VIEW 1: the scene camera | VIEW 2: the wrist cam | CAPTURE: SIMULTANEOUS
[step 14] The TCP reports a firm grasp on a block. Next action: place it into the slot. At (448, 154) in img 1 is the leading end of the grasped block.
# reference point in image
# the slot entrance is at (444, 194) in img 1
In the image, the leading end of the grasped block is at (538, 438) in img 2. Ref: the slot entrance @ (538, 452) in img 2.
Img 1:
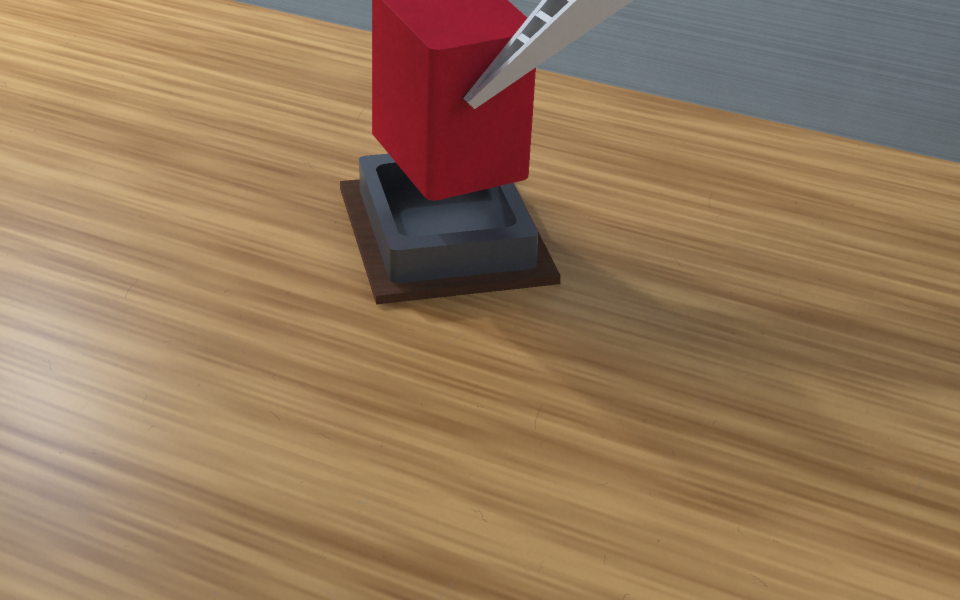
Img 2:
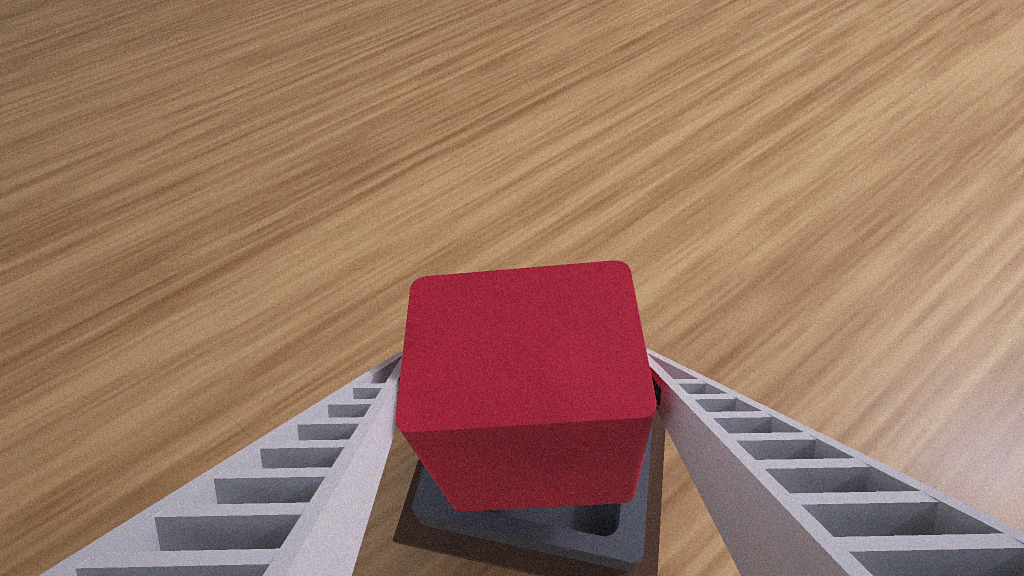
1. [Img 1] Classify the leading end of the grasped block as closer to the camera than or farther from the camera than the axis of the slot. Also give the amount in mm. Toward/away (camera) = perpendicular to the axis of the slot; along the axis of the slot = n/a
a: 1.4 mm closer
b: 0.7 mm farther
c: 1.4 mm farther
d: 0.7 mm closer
b
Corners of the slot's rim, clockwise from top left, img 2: (473, 379), (630, 407), (617, 539), (439, 500)
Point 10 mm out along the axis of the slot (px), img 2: (538, 441)
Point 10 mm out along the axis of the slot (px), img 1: (444, 171)

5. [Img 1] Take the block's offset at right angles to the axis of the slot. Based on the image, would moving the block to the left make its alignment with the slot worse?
No

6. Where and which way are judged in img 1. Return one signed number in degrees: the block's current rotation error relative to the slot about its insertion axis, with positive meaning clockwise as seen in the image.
-13.5

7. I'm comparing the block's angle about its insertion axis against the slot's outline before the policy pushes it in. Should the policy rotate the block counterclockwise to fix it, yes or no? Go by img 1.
No.

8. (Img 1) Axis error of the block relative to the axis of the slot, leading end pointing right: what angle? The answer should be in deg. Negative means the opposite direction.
-1.4

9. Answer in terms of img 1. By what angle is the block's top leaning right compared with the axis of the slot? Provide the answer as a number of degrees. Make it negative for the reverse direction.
1.4
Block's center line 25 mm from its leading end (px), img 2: (532, 406)
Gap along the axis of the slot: 17.4 mm
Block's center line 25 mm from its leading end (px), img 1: (450, 97)
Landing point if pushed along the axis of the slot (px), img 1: (448, 193)
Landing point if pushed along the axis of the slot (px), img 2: (538, 457)
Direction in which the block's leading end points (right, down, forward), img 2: [0.11, 0.60, 0.80]
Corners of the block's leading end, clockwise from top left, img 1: (369, 130), (467, 110), (532, 178), (428, 202)

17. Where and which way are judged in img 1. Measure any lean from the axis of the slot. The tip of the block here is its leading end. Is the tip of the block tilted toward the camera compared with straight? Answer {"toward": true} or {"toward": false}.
{"toward": false}

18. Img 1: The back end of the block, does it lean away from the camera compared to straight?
No
